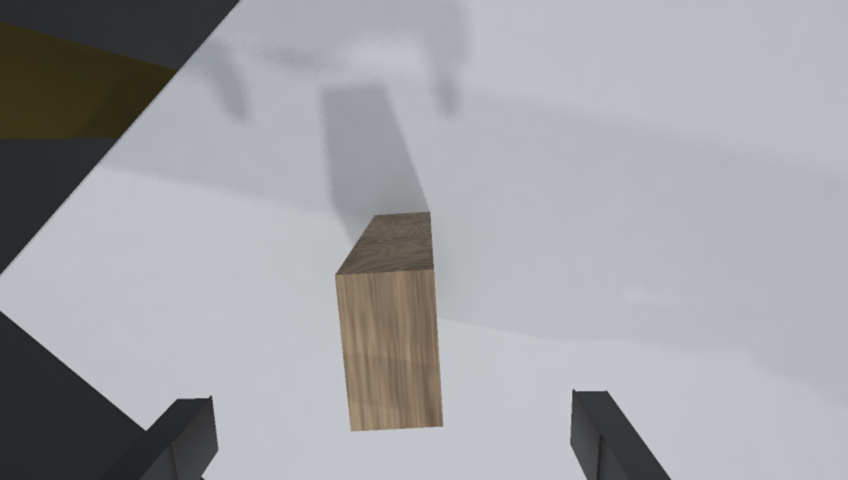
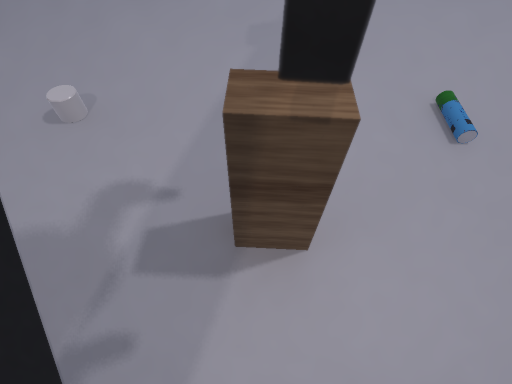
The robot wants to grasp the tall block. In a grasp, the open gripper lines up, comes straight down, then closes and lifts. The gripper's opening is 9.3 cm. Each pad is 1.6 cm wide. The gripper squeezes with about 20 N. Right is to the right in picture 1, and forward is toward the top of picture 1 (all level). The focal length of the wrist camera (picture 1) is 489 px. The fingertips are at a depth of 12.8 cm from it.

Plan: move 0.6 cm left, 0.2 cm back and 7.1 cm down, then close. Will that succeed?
Yes
